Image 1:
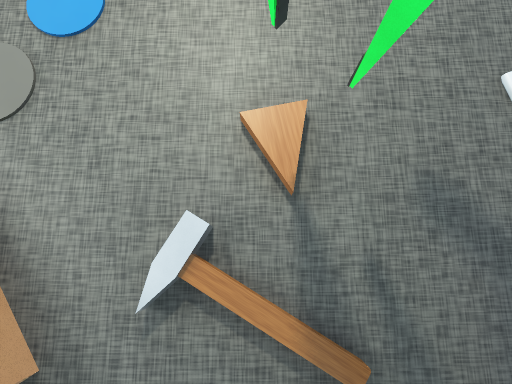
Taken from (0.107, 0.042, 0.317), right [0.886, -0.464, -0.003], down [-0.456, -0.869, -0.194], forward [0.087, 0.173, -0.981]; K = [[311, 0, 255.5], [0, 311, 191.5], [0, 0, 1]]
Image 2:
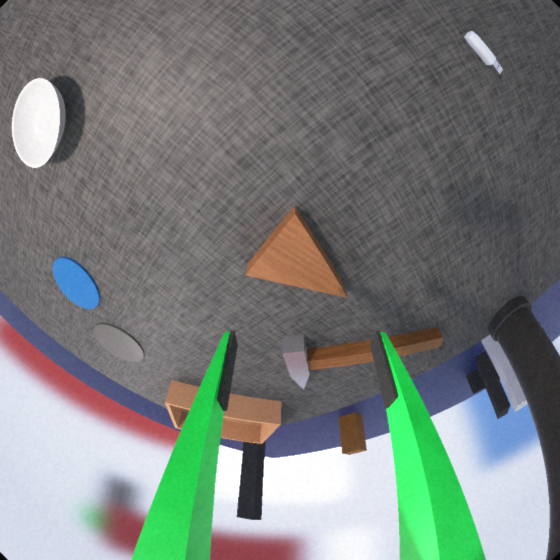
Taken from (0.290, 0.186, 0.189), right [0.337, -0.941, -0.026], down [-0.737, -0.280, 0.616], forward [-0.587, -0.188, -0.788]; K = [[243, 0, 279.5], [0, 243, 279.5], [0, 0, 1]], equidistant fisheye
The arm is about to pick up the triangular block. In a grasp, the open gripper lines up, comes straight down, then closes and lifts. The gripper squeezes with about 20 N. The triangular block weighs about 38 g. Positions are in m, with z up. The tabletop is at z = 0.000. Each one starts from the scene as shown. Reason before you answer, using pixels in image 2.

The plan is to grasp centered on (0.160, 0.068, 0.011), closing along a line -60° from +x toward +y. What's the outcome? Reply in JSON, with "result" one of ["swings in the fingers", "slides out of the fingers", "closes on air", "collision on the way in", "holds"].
Open fingertips: (320, 302) and (382, 294)
Their height above the table: 0.011 m
Way in: clear.
Between the pads: nothing. They close 0.004 m to the side of it.
Answer: {"result": "closes on air"}

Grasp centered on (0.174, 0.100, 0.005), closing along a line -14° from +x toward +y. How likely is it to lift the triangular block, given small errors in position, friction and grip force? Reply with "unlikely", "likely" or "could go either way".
Open fingertips: (308, 296) and (352, 252)
Their height above the table: 0.005 m
Way in: clear.
The fingers overlap it by 0.014 m from their tips.
Width at the pads: 0.021 m
Once gripped, the pads press on it about 20° from head-on.
Weight: about 38 g
Center of mass: (297, 259), 0.037 m horizontally from the middle of where it's gripped
The pads can hold that.
Answer: likely

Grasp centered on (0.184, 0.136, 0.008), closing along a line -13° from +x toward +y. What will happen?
Open fingertips: (279, 281) and (321, 230)
Their height above the table: 0.008 m
Way in: clear.
The fingers overlap it by 0.011 m from their tips.
Width at the pads: 0.051 m
Once gripped, the pads press on it about 20° from head-on.
Weight: about 38 g
Center of mass: (297, 259), 0.000 m horizontally from the middle of where it's gripped
The pads can hold that.
Answer: It's held firmly, and lifts cleanly.
